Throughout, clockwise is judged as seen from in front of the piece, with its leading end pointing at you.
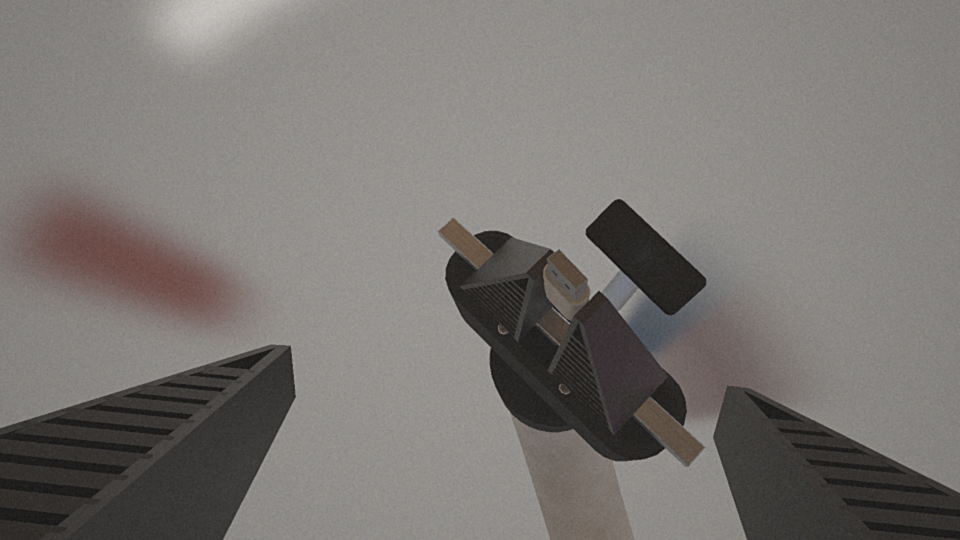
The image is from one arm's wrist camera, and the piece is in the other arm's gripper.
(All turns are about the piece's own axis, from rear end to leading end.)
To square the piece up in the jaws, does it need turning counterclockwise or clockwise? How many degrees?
5 deg counterclockwise
